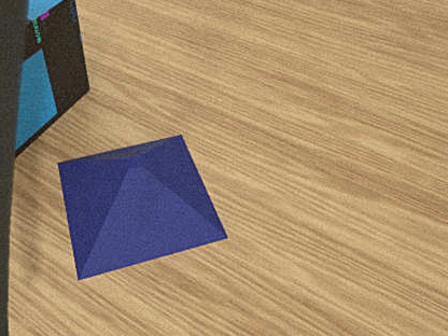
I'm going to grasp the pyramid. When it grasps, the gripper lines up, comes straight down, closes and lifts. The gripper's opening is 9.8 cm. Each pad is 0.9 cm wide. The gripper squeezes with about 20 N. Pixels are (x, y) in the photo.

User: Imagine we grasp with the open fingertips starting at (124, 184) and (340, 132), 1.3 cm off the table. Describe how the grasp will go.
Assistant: A finger hits the pyramid on the way in.
